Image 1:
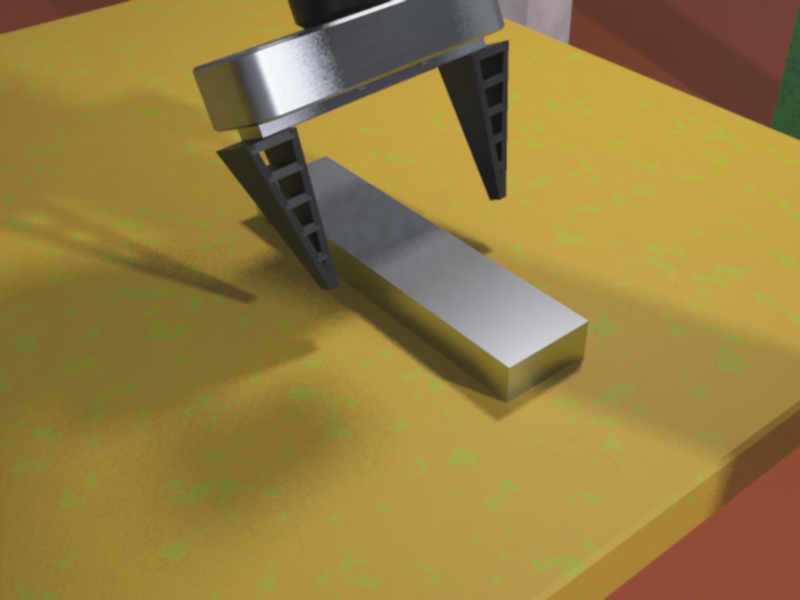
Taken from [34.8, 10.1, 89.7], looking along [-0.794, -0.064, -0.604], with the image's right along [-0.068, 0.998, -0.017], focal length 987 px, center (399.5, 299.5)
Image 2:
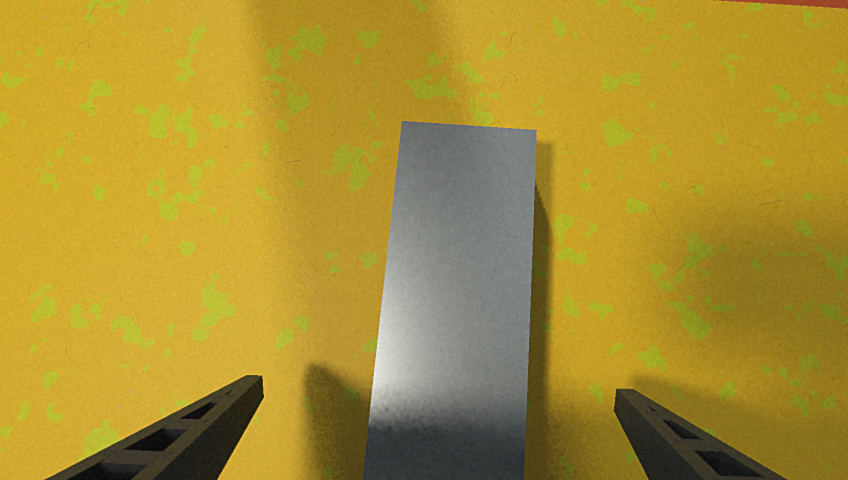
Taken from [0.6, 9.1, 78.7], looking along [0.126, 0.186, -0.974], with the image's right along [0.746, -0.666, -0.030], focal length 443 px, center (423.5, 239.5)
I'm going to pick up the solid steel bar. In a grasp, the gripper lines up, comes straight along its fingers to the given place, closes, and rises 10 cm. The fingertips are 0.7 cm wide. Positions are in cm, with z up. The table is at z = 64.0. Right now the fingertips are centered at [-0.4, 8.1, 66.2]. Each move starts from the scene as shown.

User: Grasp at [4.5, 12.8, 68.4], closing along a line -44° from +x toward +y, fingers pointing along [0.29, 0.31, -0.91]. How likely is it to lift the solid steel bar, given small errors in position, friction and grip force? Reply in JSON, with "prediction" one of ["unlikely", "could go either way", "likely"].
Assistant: {"prediction": "unlikely"}

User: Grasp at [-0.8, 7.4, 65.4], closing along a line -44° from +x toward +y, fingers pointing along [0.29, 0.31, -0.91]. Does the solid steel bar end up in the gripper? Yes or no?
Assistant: Yes

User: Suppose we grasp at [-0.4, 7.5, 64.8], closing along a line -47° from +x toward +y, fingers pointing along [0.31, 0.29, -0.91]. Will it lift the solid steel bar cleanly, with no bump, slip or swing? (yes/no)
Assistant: yes

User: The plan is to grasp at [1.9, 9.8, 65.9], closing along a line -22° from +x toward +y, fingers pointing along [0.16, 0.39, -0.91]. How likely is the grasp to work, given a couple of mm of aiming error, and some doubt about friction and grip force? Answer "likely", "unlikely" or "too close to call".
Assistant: unlikely

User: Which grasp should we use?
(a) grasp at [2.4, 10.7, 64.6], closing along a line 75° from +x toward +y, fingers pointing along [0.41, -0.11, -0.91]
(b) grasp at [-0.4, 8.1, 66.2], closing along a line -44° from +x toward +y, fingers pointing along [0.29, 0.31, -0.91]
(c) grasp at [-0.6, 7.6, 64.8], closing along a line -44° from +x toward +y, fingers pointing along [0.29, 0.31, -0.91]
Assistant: (c)

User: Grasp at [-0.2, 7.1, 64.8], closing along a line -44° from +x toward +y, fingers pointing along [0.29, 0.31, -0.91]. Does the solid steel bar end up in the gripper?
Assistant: Yes
